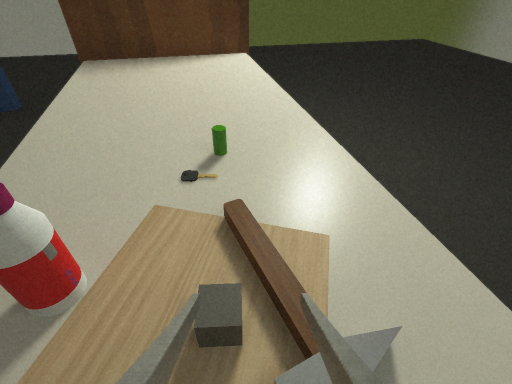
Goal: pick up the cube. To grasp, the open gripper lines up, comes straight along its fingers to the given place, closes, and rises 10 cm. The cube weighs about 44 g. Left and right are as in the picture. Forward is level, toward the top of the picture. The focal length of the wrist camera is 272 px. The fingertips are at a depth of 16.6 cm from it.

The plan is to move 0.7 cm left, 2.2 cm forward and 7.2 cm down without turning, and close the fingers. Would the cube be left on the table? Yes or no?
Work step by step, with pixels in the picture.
Open fingertips: (205, 319) and (278, 319)
Their height above the table: 2.2 cm
Way in: a finger hits the cube at (197, 327).
Answer: Yes

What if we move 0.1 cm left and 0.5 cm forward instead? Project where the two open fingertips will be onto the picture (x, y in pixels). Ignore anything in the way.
(199, 291) and (297, 292)

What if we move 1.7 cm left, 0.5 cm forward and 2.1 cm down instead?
(180, 308) and (271, 308)
